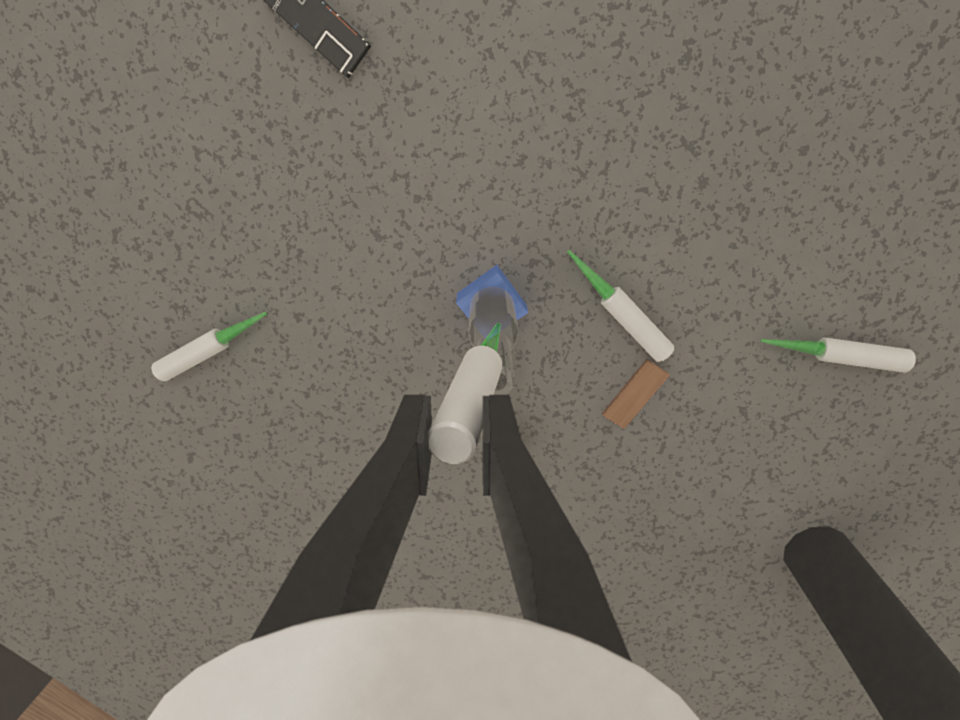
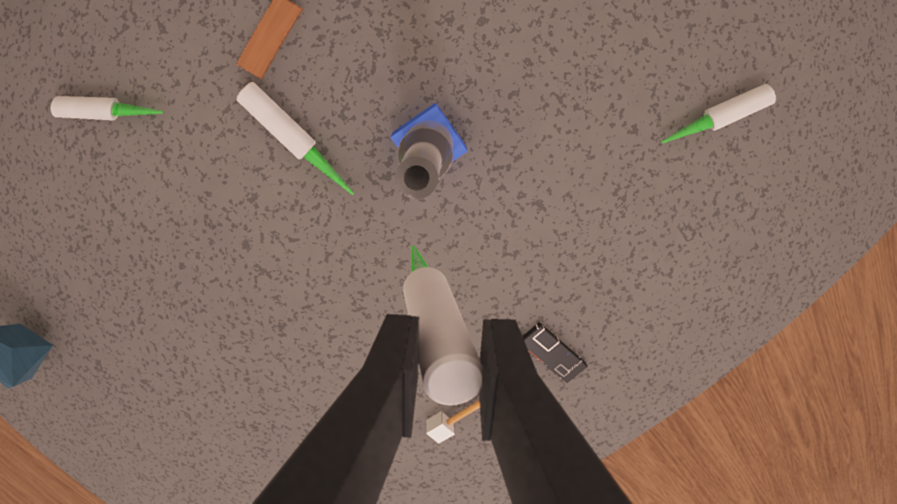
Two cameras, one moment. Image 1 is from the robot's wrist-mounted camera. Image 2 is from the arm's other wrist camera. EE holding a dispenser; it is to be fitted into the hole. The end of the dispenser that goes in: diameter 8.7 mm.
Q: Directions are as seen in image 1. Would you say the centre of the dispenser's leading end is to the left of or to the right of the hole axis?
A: Right
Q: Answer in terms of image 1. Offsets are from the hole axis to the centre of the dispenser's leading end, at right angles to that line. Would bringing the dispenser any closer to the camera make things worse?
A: Yes
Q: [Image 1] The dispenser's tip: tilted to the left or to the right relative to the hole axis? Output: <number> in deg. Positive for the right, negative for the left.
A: +10
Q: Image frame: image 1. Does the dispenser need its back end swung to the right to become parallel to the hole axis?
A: Yes
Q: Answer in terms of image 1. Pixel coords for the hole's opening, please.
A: (496, 381)
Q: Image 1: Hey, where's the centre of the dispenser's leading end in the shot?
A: (498, 324)
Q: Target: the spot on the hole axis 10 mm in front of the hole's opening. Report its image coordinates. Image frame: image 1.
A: (496, 392)
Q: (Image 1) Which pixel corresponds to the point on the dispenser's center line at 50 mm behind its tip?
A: (476, 379)
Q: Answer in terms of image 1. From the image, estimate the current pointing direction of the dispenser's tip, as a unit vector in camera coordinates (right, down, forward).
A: [0.18, -0.43, 0.88]
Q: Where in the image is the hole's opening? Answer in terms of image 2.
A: (416, 178)
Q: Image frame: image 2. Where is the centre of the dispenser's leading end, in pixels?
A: (413, 247)
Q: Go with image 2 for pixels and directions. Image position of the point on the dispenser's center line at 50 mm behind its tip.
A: (431, 305)
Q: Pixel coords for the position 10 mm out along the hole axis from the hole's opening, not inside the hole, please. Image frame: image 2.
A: (414, 183)
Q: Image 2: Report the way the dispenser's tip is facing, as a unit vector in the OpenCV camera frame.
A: [-0.17, -0.35, 0.92]
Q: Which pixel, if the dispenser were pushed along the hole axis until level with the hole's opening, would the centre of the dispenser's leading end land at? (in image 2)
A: (413, 247)
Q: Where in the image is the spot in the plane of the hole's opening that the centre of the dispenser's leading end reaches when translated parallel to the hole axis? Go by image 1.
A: (498, 324)
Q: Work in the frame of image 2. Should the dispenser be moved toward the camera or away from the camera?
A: toward the camera
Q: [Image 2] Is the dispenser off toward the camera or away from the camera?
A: away from the camera
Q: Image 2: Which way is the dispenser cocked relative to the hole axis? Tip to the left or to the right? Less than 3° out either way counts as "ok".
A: Left
